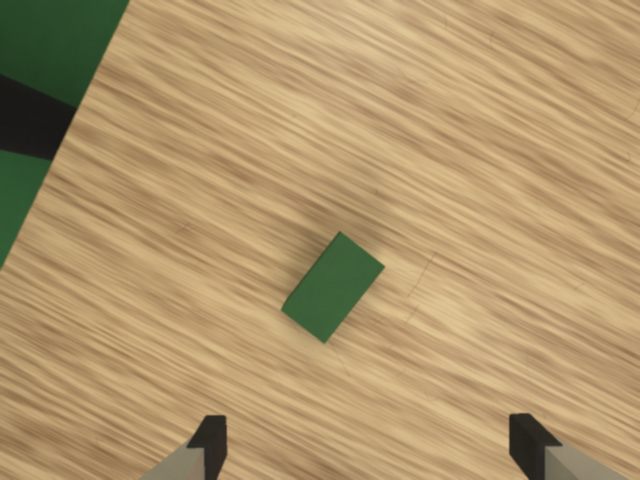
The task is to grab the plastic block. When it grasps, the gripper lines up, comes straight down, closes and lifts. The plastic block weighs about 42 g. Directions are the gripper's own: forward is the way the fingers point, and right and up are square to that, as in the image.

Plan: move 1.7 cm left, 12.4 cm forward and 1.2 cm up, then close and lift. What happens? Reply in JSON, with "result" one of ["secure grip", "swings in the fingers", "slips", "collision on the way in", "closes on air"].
{"result": "secure grip"}

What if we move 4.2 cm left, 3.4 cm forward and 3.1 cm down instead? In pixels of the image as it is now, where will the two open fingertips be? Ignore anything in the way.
(134, 473) and (348, 472)
